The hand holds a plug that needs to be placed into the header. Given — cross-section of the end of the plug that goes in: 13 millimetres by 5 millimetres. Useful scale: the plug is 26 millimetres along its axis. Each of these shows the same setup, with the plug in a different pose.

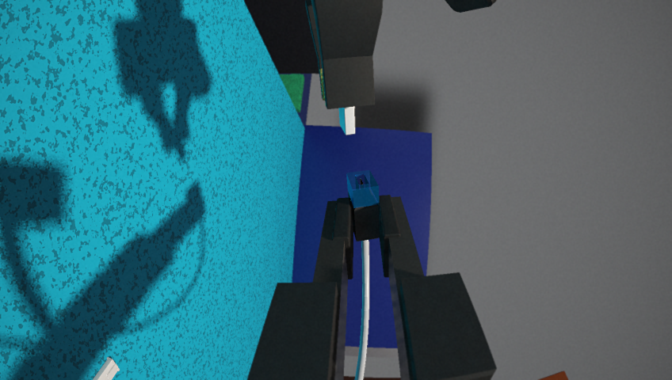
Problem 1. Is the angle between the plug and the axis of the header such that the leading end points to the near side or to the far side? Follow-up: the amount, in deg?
Far side, 11°
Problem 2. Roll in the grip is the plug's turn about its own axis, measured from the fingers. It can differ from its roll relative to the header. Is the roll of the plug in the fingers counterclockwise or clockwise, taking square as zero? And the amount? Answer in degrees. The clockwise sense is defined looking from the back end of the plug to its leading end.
Counterclockwise, 5°
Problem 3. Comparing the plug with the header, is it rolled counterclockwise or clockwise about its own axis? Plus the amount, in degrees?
Counterclockwise, 5°
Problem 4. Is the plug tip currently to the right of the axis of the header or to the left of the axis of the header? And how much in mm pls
Left, 6 mm
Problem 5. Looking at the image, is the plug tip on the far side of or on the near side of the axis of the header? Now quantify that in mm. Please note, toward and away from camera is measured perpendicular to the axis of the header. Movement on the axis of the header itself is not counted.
0 mm
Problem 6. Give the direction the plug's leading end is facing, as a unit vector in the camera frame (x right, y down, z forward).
[0.06, 0.79, 0.61]

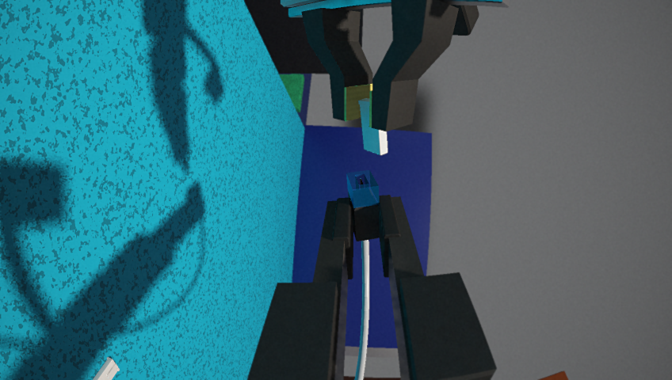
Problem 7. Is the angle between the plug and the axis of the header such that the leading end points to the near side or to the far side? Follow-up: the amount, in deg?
Far side, 1°
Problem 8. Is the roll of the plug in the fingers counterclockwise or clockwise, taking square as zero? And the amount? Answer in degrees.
Clockwise, 9°
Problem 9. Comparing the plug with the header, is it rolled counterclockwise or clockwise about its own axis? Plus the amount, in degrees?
Counterclockwise, 27°
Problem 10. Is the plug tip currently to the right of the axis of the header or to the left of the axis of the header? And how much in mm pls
Right, 8 mm
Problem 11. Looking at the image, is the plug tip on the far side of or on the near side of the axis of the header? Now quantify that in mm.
Near side, 8 mm
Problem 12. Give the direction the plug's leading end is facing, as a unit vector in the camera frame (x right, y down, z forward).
[0.12, 0.88, 0.46]

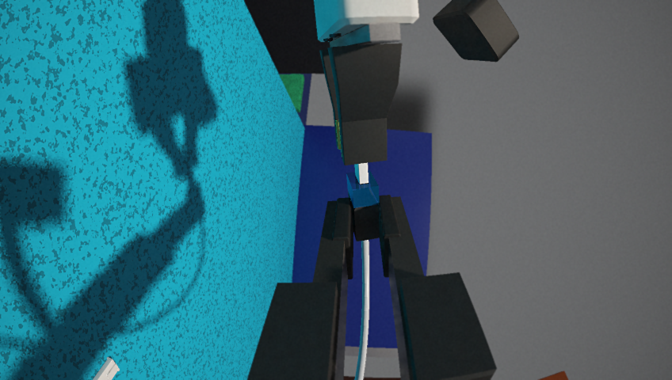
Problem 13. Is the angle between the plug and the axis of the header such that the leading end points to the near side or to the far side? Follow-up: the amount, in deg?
0°
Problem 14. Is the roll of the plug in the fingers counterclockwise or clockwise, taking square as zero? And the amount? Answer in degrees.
0°
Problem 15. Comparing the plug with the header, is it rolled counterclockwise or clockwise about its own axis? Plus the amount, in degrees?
0°
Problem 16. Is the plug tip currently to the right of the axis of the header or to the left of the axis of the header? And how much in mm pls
0 mm
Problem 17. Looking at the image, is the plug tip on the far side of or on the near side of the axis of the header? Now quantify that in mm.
0 mm
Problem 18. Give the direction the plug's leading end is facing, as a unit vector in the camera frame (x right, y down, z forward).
[0.09, 0.89, 0.44]

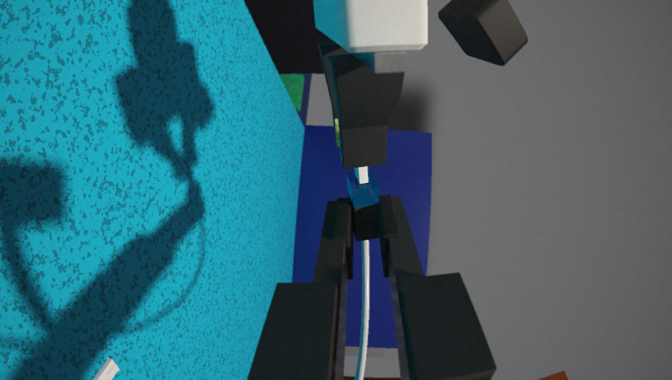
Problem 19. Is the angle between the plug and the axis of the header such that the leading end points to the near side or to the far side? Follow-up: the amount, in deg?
Far side, 1°
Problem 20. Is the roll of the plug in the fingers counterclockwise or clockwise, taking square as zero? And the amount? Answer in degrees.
0°
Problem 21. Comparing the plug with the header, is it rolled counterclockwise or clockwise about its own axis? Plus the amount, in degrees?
0°
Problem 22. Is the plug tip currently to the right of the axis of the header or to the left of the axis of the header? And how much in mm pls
0 mm
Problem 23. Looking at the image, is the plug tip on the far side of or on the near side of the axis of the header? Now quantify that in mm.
0 mm
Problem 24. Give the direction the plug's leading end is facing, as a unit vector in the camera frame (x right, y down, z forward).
[0.11, 0.88, 0.45]

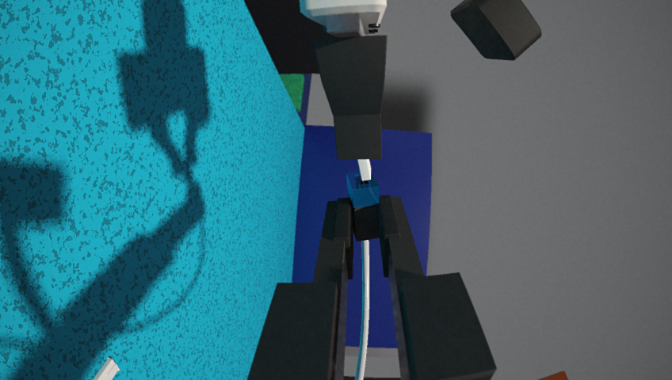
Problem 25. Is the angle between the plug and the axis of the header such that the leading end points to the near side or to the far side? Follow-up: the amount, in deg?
0°
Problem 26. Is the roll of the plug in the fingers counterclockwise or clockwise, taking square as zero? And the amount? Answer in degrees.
0°
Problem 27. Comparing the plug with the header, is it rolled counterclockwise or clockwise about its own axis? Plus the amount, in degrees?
Clockwise, 13°
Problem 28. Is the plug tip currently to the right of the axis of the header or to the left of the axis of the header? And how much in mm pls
Right, 3 mm
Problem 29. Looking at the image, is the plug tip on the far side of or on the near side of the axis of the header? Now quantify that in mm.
Near side, 3 mm
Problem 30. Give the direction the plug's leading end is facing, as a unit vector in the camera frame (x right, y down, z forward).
[0.22, 0.88, 0.42]

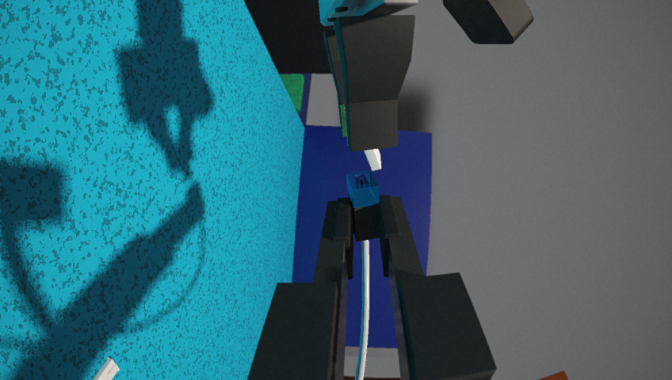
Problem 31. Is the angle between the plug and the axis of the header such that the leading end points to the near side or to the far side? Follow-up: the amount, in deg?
Far side, 14°
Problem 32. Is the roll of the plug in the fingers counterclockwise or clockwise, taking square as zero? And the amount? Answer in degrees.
Clockwise, 16°
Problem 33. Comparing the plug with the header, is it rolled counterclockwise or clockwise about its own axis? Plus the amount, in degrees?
Clockwise, 14°
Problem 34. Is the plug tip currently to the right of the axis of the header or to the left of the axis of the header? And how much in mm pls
Right, 8 mm
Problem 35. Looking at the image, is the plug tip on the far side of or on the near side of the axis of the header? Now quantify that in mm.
Near side, 5 mm
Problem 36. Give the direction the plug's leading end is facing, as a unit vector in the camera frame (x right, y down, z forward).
[0.37, 0.72, 0.59]

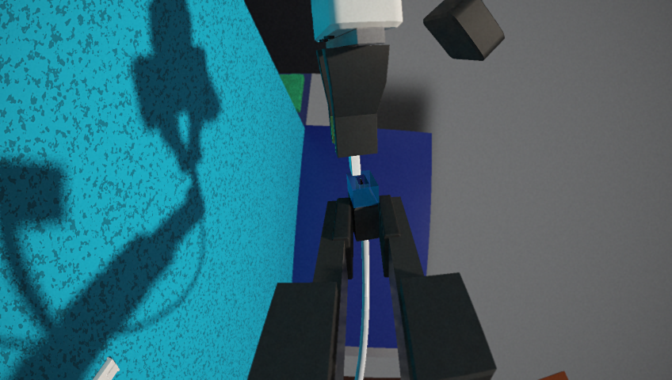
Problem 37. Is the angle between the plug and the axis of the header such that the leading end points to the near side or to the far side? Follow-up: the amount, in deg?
Near side, 1°
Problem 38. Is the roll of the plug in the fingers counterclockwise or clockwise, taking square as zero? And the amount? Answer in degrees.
Clockwise, 3°
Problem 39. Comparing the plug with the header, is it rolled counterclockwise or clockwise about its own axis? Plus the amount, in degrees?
Clockwise, 3°
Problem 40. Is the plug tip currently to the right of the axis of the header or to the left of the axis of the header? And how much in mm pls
Left, 3 mm
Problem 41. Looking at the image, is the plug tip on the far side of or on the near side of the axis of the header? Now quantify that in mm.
Far side, 11 mm
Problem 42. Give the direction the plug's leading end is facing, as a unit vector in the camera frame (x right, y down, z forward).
[0.10, 0.90, 0.43]

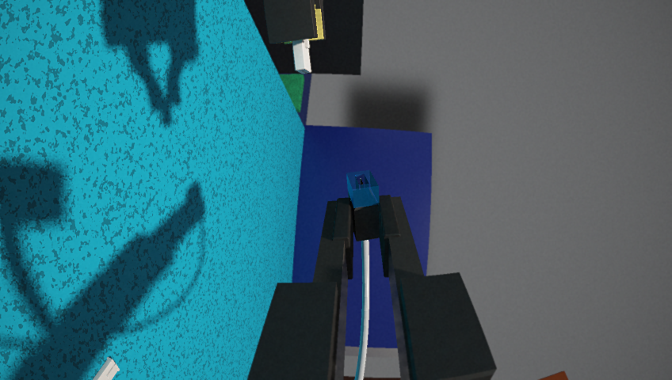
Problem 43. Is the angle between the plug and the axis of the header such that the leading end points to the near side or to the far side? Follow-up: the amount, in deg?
Near side, 13°
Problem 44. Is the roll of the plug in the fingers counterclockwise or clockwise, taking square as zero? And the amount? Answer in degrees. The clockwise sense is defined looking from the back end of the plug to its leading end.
0°
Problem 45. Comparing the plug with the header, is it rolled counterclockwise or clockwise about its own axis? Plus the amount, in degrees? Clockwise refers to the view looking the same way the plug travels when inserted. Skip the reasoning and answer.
Clockwise, 13°
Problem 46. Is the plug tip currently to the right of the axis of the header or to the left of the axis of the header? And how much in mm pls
Left, 25 mm
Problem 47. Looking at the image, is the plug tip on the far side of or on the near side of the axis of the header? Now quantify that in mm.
Near side, 2 mm
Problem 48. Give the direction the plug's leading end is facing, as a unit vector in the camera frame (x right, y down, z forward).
[0.11, 0.97, 0.23]
